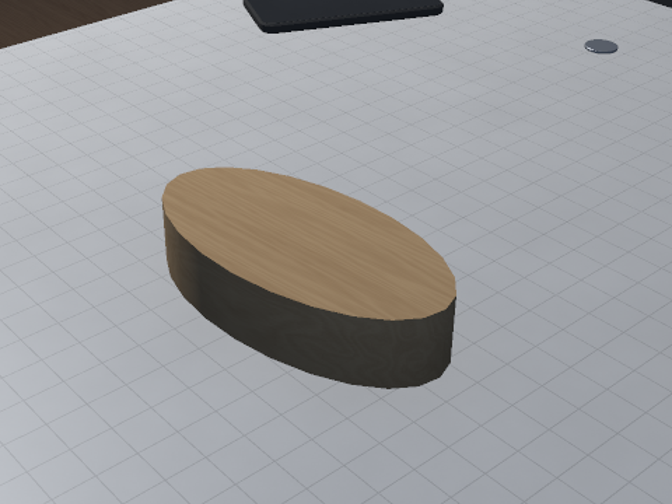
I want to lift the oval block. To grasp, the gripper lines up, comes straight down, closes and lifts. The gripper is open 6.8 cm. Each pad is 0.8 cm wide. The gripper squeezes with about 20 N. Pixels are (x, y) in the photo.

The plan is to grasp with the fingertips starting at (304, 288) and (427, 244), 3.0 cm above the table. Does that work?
No.
